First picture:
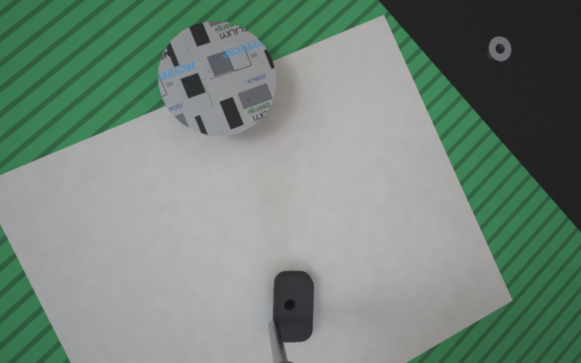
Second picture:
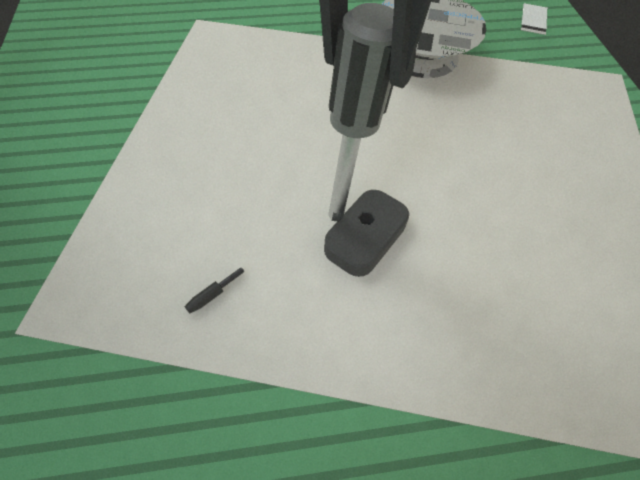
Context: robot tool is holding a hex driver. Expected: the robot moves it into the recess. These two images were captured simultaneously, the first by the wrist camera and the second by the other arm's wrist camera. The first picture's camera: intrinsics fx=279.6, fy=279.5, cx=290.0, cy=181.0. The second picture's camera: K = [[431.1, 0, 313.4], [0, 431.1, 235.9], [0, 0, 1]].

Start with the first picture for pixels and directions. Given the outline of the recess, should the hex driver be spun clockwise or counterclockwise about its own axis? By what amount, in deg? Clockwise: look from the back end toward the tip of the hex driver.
2 deg clockwise
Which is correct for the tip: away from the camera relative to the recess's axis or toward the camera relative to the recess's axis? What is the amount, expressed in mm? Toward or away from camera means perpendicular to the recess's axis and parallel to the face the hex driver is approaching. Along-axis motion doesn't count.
11.4 mm away
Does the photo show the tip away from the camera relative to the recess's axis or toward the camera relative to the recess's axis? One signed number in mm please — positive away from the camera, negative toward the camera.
11.4
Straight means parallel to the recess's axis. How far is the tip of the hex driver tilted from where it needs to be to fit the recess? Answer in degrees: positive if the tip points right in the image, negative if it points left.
-2°
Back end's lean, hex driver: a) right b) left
a
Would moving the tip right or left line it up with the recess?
right
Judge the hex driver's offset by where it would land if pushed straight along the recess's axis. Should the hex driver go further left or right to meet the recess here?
right
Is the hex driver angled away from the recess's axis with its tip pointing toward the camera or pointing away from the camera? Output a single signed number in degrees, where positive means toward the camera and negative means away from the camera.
-3
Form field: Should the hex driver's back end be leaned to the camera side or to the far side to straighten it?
The back end should be leaned 3° to the far side.
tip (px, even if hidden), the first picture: (273, 325)
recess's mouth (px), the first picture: (290, 305)
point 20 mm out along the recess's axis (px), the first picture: (292, 315)
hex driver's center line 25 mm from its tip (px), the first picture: (276, 338)
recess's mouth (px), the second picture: (366, 218)
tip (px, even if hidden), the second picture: (335, 216)
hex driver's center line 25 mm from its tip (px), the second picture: (340, 191)
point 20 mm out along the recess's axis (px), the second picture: (370, 199)
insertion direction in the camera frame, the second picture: [-0.02, 0.53, 0.85]
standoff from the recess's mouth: 5.3 mm
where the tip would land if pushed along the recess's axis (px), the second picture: (335, 221)
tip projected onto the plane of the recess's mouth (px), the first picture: (273, 322)
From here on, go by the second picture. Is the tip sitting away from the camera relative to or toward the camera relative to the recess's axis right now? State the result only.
toward
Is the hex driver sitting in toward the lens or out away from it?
in
